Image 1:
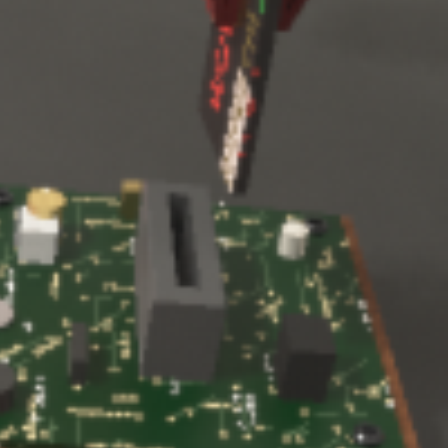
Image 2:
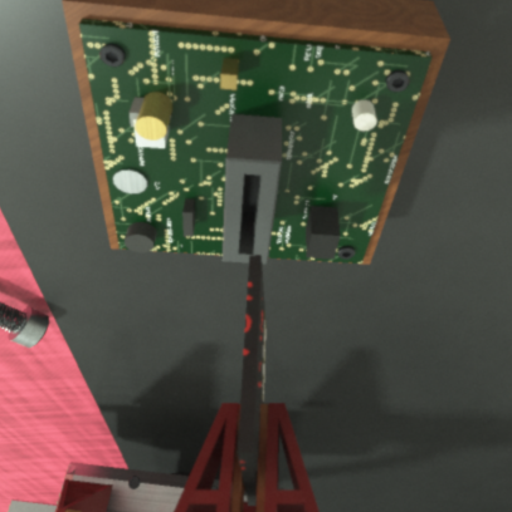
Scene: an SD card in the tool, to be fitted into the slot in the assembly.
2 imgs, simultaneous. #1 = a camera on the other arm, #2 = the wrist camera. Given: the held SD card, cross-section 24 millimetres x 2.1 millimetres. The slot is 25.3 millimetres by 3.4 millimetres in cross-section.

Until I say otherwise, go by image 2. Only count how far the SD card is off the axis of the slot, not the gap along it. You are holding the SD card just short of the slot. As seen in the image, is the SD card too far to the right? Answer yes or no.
Yes
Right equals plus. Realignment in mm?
-2.7 mm
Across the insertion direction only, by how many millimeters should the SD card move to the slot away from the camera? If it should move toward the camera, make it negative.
-2.5 mm
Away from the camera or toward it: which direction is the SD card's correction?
Toward the camera.
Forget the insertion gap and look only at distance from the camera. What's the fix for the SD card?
Move it toward the camera.
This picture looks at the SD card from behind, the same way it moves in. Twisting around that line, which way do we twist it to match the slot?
Clockwise.
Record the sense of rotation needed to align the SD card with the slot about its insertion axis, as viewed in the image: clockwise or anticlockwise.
clockwise
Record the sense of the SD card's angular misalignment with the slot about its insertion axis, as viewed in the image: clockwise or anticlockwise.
anticlockwise
